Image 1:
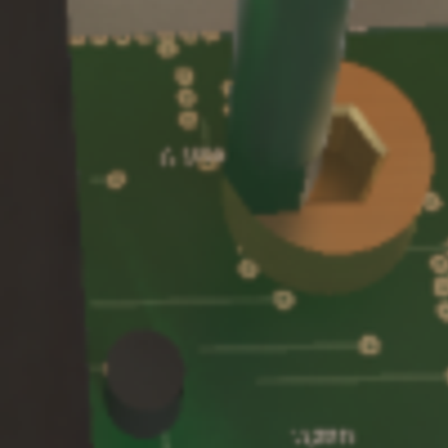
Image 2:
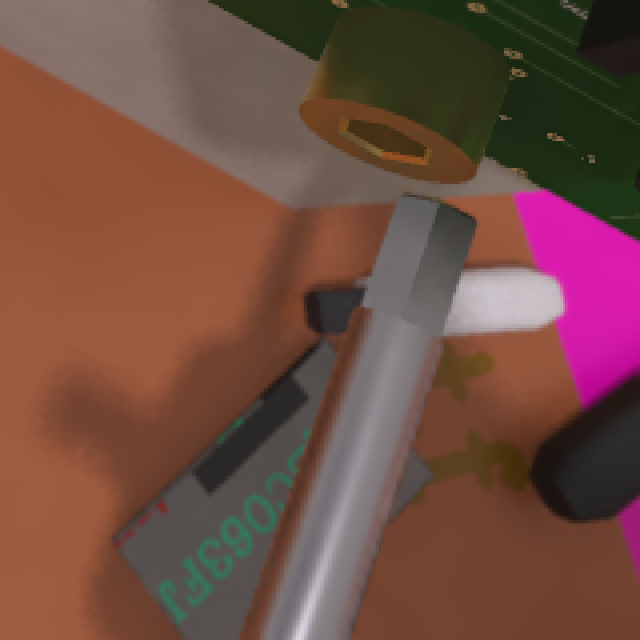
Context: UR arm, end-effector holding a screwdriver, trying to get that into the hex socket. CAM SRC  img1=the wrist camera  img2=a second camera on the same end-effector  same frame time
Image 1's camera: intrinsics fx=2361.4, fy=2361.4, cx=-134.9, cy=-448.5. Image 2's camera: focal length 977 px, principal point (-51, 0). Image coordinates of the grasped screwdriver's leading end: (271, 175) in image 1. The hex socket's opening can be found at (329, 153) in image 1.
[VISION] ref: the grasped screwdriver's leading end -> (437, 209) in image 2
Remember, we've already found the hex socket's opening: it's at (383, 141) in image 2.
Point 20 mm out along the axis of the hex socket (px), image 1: (355, 39)
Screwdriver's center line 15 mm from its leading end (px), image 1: (281, 94)
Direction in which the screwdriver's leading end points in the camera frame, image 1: [0.10, 0.56, 0.82]
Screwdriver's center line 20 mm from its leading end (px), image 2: (356, 453)
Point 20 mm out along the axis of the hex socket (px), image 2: (295, 364)
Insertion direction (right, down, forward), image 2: [0.47, -0.84, 0.27]
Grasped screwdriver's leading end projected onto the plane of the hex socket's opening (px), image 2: (453, 166)
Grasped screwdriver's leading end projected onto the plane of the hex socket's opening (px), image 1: (267, 195)
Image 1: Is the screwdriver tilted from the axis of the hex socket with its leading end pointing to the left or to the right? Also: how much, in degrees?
1.0° right
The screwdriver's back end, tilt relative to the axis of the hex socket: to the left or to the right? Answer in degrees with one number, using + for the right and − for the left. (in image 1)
-1.0
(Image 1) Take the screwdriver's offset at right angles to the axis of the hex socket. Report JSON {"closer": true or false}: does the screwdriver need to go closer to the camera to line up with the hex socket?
{"closer": false}
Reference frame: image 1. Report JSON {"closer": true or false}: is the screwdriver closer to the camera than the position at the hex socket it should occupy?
{"closer": true}
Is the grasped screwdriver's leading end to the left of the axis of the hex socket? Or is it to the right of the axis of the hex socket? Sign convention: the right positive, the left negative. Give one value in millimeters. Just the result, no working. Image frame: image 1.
-3.6
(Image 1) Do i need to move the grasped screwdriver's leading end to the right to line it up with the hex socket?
Yes
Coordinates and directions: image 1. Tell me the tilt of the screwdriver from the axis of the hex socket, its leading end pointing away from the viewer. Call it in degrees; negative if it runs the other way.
1.3
